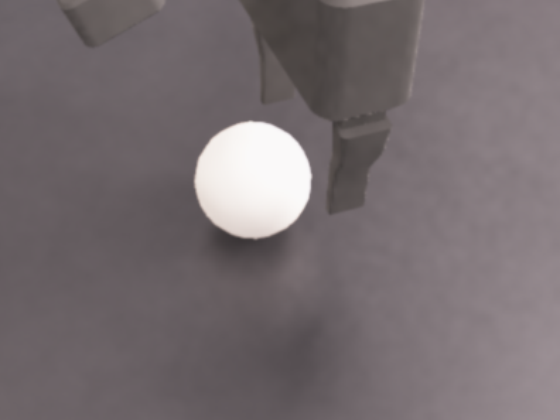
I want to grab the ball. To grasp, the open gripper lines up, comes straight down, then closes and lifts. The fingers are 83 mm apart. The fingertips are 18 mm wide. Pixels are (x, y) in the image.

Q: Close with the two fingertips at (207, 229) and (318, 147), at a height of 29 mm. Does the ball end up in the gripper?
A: Yes
